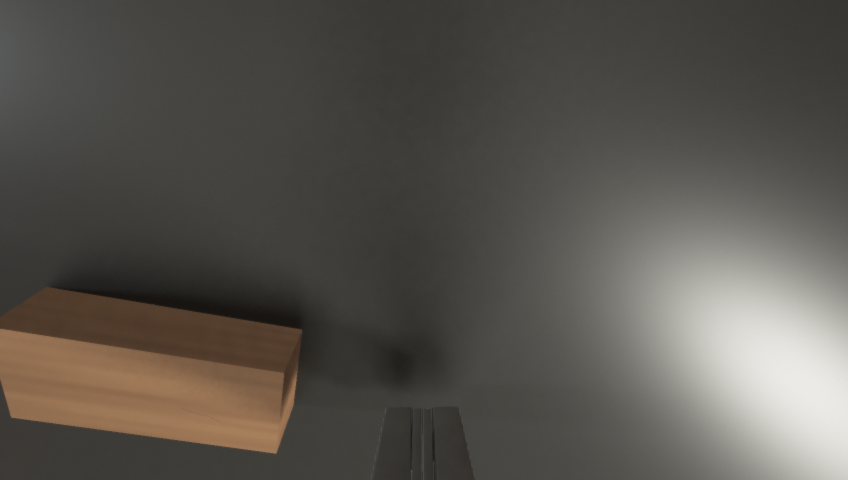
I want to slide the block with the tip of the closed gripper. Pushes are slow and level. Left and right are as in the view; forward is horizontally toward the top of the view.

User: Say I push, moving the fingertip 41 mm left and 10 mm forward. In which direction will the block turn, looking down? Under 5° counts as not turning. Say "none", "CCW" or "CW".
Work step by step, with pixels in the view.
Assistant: The push goes from (422, 424) to (255, 397).
In the view, it goes mostly left.
The center of mass is at (163, 371). Projected to the push's height, it's at (158, 377).
The push's line passes through the center of mass.
Pushing left, through the center of mass, slides it with almost no turn.
Answer: none

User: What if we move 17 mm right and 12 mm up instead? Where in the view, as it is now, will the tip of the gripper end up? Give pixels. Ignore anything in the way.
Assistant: (493, 465)

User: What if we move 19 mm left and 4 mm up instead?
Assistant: (347, 437)
